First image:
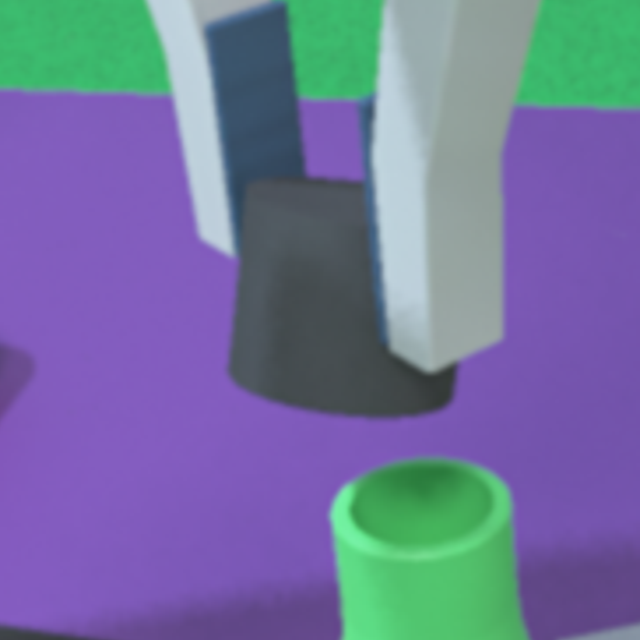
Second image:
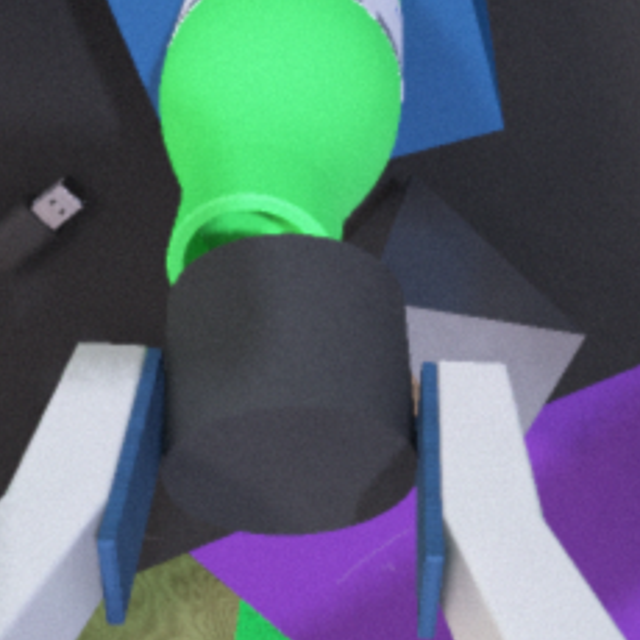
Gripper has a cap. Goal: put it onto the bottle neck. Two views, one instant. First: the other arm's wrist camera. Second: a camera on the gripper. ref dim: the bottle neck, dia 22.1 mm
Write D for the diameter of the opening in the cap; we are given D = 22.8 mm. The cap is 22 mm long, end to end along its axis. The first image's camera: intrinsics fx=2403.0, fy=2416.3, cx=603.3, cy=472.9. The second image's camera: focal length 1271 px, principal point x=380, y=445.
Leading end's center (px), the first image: x=340, y=385
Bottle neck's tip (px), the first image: x=421, y=504
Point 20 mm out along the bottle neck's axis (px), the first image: x=408, y=364
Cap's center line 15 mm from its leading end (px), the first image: x=355, y=262
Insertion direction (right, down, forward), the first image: [0.03, 0.83, 0.55]
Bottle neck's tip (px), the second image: x=252, y=272
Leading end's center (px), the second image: x=286, y=309
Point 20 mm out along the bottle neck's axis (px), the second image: x=237, y=363
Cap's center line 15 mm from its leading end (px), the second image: x=290, y=419
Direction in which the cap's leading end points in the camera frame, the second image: [-0.06, -0.85, 0.52]
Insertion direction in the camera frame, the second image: [0.01, -0.64, 0.77]
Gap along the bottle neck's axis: 17.5 mm
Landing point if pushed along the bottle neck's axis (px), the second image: x=296, y=231
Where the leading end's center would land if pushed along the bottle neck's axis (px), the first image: x=354, y=506
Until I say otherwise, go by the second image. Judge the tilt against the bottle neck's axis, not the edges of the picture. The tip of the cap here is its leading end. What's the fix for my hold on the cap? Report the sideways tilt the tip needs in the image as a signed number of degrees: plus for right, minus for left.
8°
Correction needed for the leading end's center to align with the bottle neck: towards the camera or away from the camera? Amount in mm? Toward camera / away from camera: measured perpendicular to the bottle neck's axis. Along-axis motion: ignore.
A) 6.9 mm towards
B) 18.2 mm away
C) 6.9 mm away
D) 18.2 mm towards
C
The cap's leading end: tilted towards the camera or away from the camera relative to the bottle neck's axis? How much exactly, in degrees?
18° towards
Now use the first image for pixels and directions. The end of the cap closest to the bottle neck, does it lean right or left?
It leans left.
